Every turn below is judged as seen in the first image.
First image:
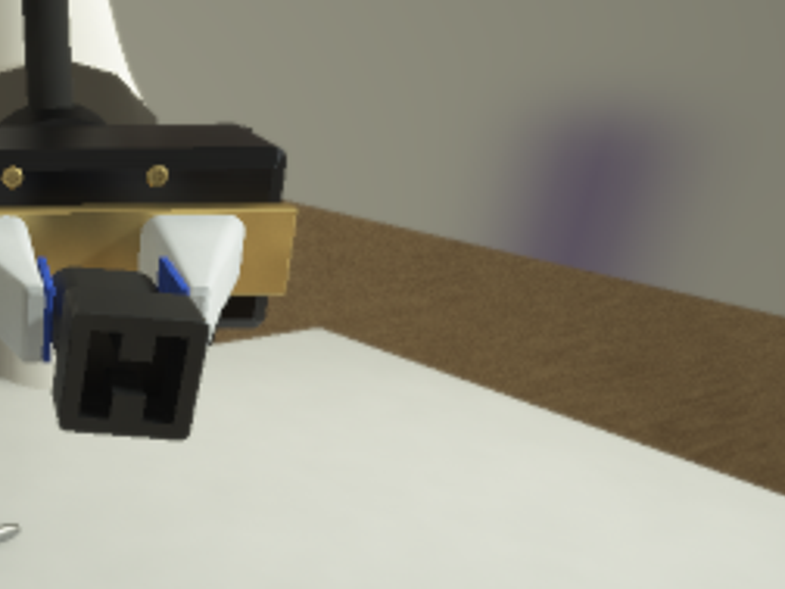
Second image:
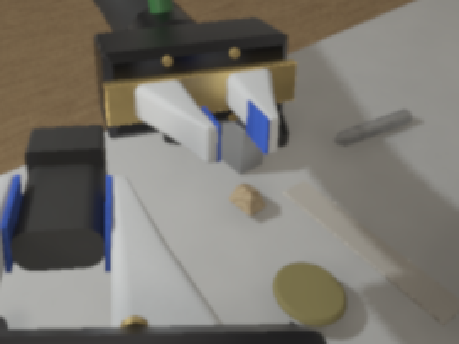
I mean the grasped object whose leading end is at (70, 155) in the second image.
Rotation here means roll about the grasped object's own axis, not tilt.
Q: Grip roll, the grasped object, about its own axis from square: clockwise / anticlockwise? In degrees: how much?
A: 4 degrees clockwise
